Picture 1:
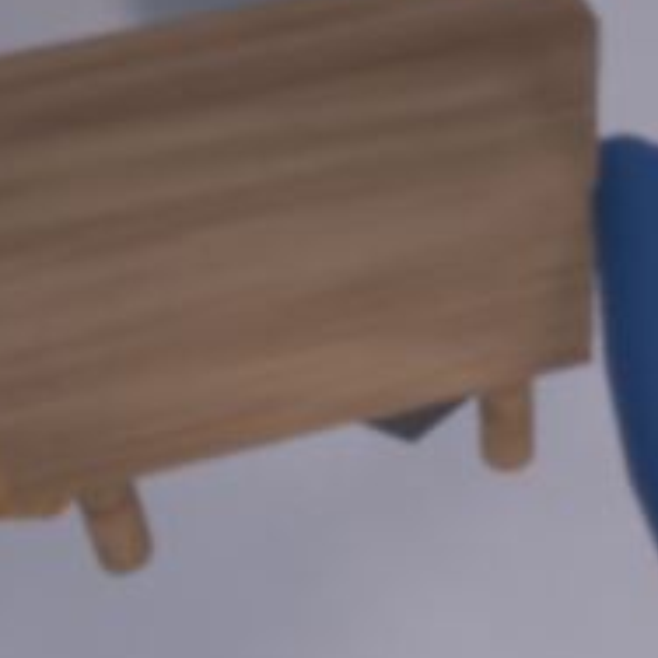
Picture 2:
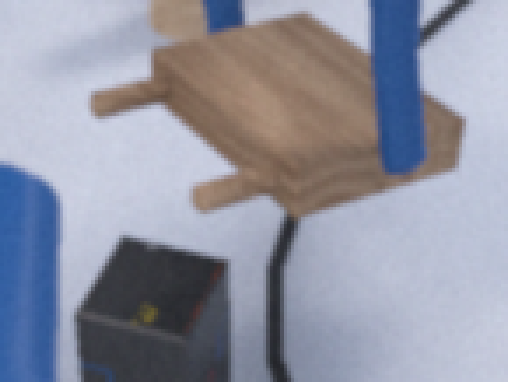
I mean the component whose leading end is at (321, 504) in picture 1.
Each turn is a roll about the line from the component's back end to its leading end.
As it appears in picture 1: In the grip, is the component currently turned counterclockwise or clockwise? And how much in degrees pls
counterclockwise, 16°
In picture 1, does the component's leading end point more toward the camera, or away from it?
away
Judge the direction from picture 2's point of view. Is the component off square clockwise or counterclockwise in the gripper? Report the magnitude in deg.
clockwise, 16°
